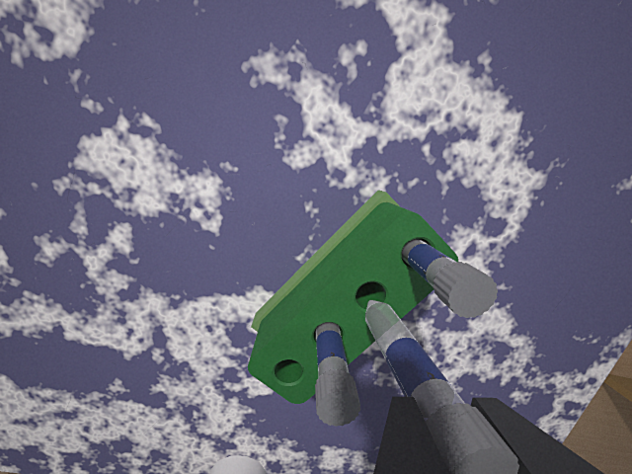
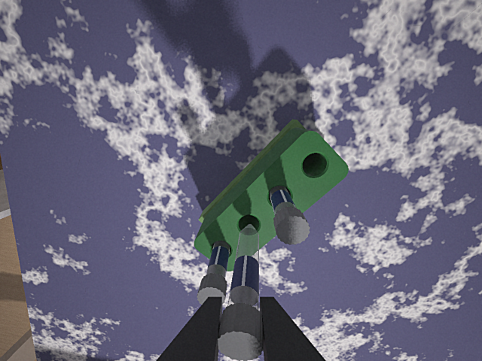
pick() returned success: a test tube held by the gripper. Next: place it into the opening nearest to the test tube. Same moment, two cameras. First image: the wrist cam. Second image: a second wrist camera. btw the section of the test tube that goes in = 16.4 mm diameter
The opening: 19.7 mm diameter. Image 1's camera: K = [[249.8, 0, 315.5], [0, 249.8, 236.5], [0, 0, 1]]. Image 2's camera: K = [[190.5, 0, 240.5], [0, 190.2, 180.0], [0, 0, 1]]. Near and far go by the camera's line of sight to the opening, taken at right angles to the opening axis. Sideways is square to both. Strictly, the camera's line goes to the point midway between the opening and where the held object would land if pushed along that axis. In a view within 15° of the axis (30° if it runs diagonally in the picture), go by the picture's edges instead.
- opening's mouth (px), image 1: [371, 297]
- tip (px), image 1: [371, 303]
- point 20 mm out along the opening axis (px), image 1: [380, 314]
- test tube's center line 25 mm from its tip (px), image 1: [386, 326]
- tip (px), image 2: [250, 225]
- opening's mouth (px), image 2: [248, 225]
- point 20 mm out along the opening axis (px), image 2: [248, 238]
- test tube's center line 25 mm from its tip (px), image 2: [248, 244]
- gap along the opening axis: 4.3 mm
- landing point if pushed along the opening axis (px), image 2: [250, 223]
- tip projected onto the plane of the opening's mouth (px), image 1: [369, 299]
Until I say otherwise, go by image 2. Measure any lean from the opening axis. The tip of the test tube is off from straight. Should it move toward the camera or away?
away
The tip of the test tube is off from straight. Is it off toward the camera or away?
toward
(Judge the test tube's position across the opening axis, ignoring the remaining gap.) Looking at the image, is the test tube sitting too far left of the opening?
No
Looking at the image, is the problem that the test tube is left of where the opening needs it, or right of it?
It's right of it.
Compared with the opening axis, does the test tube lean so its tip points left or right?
right
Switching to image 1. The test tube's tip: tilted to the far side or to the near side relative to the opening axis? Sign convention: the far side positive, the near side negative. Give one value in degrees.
0.2
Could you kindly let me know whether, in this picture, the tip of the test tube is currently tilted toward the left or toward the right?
The tip is tilted toward the left.
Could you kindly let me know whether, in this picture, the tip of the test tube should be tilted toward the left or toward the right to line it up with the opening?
The tip should be tilted toward the right.
